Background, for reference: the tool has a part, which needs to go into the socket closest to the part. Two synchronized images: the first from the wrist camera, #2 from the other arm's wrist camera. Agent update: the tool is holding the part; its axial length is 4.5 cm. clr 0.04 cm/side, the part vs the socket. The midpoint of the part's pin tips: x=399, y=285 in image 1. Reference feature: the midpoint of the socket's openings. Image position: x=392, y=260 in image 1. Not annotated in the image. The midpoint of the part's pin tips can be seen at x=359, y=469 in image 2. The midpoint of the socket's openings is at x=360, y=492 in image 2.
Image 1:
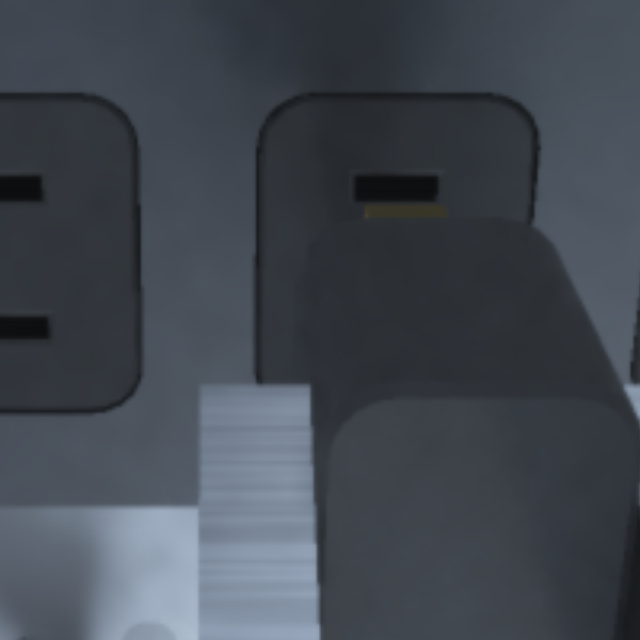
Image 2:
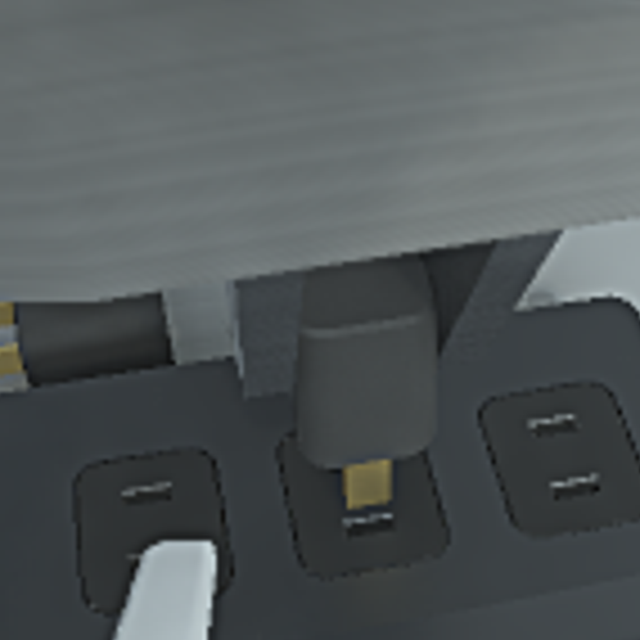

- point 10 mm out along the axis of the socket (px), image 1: x=404, y=306
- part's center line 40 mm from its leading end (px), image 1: x=461, y=530
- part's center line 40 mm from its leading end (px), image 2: x=352, y=286
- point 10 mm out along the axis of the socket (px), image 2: x=359, y=454
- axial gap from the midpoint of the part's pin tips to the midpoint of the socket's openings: 6.0 mm
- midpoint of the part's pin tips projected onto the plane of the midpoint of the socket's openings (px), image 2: x=360, y=491
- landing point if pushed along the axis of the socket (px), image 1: x=392, y=258

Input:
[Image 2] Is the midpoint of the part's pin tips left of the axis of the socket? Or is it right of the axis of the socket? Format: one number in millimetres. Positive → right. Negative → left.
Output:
0.0

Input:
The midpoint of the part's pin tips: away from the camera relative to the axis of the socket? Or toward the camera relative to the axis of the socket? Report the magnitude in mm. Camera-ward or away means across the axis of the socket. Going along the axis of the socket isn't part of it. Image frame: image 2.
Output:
away, 0.2 mm
